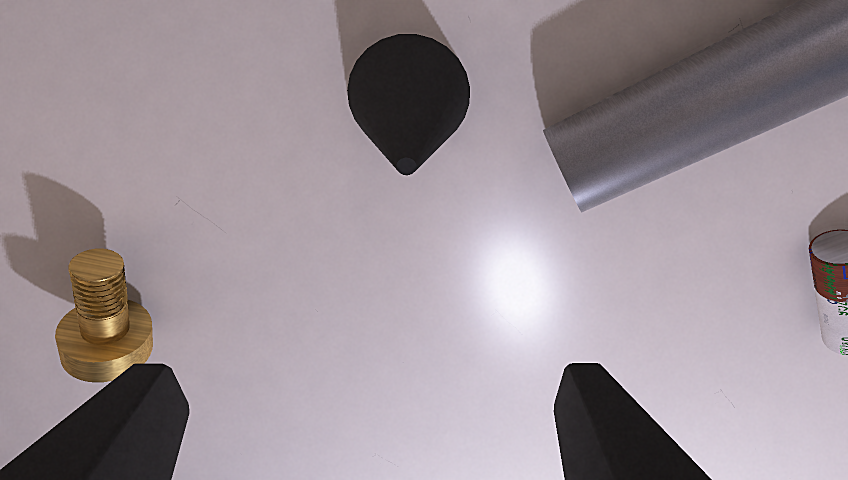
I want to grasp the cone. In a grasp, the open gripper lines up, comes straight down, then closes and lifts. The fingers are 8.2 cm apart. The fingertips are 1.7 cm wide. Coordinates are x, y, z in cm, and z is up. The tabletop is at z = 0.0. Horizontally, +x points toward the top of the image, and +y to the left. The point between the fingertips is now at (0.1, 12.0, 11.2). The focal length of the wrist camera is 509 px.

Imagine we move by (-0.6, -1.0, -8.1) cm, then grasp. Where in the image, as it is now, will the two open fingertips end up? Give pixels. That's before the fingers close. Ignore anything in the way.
(299, 197) and (535, 197)

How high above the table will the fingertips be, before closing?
3.1 cm

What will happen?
The fingers miss it, and close on air.

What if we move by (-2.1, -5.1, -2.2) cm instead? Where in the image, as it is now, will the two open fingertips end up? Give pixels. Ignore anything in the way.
(418, 362) and (712, 362)
